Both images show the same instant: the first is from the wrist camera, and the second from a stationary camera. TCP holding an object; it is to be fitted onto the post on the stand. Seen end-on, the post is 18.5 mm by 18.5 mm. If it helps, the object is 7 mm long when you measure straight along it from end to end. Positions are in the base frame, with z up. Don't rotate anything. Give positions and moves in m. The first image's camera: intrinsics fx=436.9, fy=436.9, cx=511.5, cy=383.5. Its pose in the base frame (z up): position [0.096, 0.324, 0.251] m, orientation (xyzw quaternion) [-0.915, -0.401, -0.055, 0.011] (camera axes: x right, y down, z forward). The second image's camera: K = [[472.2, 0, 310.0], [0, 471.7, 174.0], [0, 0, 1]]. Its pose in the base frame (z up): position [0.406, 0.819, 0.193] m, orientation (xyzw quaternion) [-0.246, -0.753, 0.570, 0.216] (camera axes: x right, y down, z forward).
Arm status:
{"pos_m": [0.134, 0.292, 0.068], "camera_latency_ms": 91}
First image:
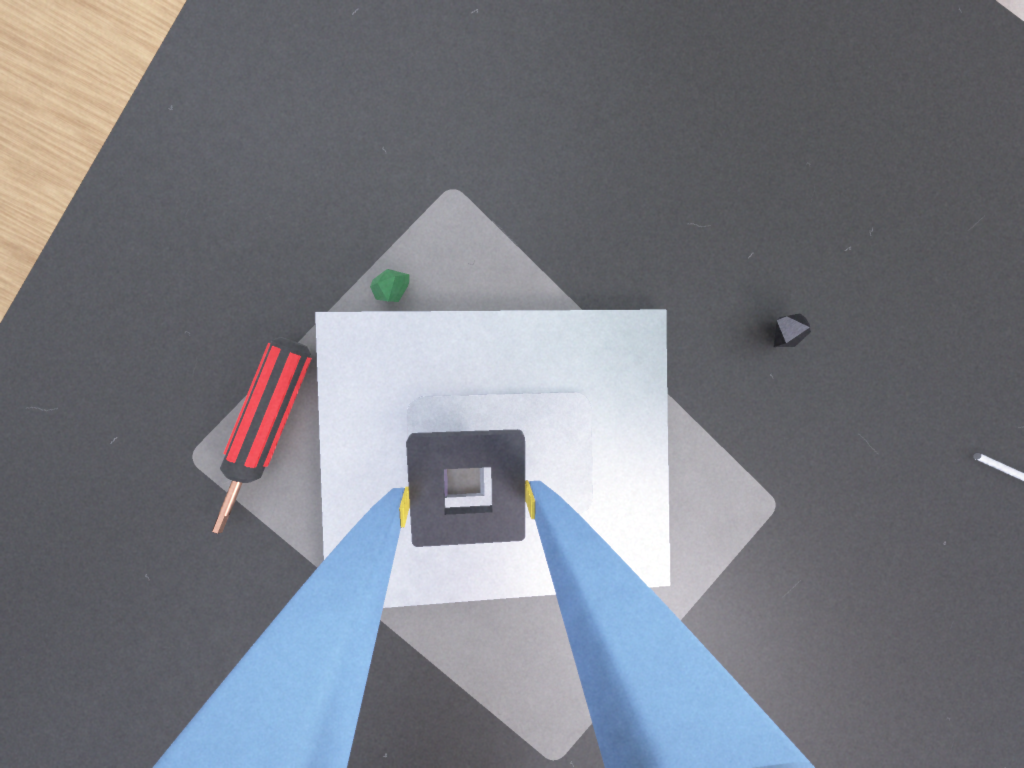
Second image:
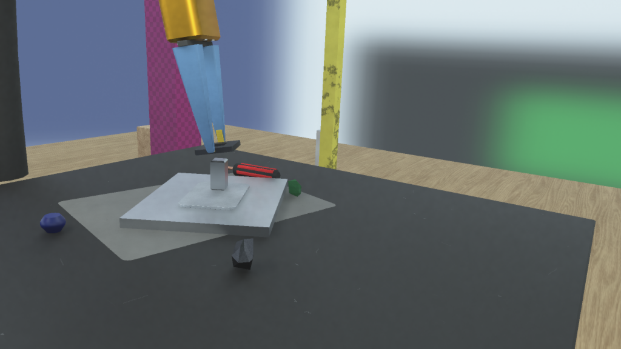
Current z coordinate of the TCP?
0.068

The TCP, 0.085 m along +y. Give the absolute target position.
[0.134, 0.377, 0.068]
